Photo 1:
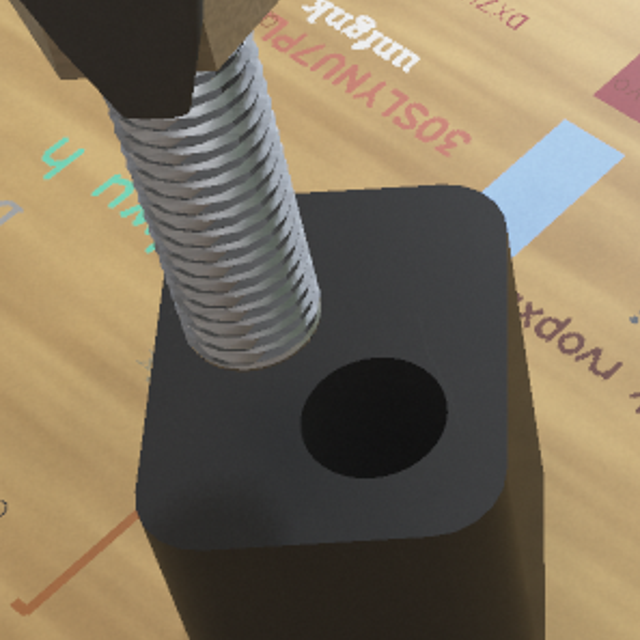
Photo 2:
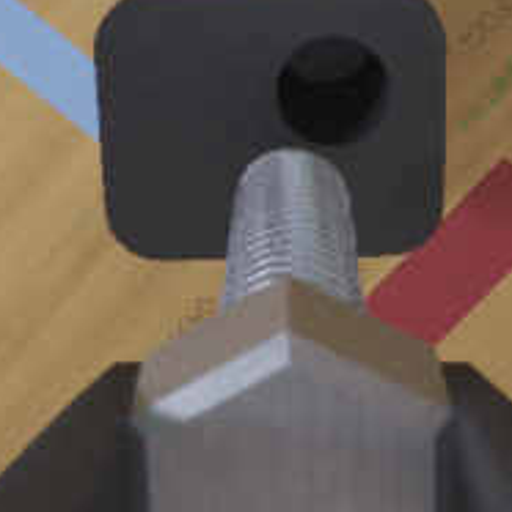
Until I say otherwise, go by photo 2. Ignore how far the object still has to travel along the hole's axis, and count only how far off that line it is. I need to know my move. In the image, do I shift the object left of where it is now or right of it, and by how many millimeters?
Right of it, 7.0 mm
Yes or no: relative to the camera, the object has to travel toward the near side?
Yes
